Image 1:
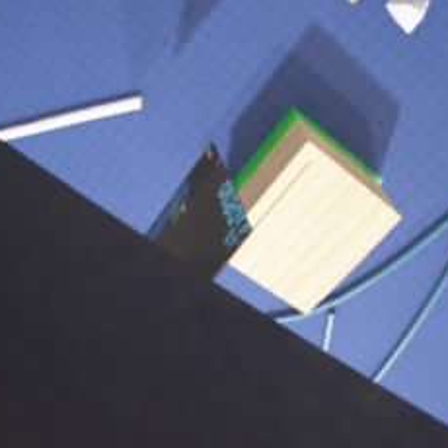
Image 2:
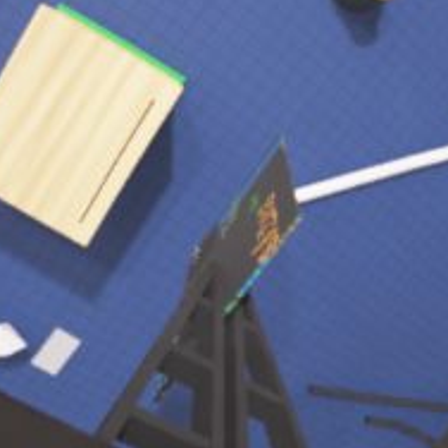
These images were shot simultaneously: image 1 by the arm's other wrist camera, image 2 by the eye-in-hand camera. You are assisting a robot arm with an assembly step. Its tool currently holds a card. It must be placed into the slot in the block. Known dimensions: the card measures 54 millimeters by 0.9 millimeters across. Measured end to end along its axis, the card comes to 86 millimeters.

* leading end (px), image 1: (175,192)
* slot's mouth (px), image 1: (272,206)
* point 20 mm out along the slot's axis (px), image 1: (274,225)
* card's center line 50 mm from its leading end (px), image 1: (180,247)
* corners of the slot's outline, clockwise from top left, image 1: (307,162), (309,164), (238,246), (236,245)
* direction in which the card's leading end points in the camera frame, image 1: [-0.05, -0.38, 0.92]
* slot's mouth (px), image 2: (115,163)
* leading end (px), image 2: (235,196)
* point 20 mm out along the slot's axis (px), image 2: (111,175)
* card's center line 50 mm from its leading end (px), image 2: (228,252)
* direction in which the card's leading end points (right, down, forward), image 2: [0.11, -0.39, 0.92]
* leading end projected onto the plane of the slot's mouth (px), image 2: (229,185)
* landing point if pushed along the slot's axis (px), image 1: (181,180)
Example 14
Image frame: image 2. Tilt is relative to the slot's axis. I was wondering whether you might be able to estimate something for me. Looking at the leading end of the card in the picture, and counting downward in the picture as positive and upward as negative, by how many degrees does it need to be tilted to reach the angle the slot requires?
+2°
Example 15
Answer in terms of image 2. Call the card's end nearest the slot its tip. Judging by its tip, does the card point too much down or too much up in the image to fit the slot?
up
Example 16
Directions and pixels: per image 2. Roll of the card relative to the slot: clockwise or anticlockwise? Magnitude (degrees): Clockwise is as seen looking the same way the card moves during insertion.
0°
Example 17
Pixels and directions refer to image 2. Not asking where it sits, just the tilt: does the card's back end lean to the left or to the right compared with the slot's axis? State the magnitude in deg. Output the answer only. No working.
left, 11°
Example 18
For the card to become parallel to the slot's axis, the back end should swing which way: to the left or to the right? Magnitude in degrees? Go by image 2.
right, 11°
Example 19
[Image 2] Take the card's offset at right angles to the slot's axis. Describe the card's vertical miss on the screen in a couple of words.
Too far down
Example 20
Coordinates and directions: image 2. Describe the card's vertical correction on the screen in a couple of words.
Move it up
